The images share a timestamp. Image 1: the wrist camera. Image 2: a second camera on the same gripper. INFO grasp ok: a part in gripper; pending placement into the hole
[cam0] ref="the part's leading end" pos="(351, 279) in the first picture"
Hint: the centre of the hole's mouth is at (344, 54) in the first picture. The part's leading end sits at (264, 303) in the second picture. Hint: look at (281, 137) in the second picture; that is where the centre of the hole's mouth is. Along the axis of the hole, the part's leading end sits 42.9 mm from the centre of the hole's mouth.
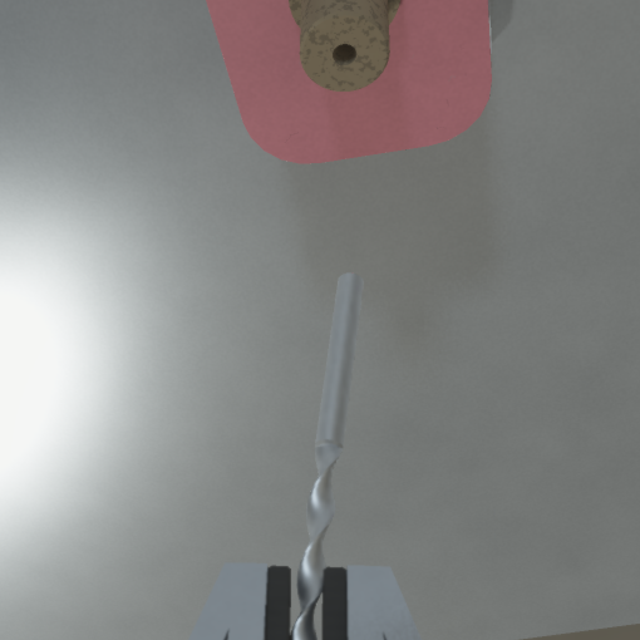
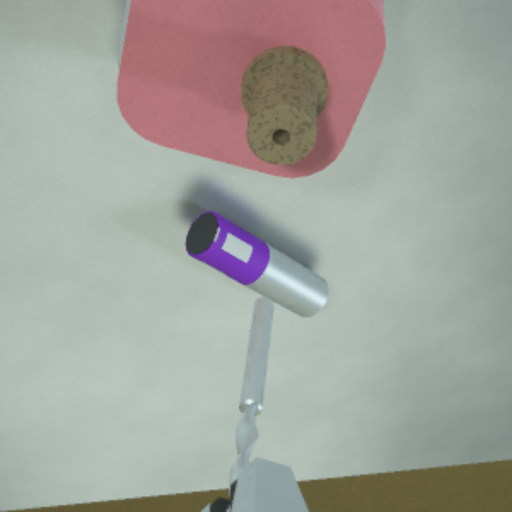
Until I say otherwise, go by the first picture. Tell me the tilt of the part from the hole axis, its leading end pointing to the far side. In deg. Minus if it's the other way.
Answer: -5.0

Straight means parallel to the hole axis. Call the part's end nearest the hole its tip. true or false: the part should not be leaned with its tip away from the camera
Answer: false

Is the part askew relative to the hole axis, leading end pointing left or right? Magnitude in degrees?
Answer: 6.3° right

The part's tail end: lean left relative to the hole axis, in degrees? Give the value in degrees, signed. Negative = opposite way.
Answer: 6.3

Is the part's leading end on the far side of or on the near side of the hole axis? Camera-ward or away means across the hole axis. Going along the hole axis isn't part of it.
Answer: Far side

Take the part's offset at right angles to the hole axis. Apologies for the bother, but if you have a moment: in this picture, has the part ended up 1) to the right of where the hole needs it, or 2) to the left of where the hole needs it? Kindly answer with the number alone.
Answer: 1
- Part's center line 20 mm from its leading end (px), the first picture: (332, 421)
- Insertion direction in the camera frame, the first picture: [0.04, -0.85, 0.53]
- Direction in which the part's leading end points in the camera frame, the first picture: [0.14, -0.88, 0.45]
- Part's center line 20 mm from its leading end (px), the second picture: (252, 392)
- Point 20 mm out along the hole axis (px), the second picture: (276, 207)
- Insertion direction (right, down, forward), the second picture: [0.09, -0.80, 0.60]
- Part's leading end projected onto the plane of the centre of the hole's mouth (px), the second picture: (276, 138)
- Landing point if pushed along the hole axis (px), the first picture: (349, 58)
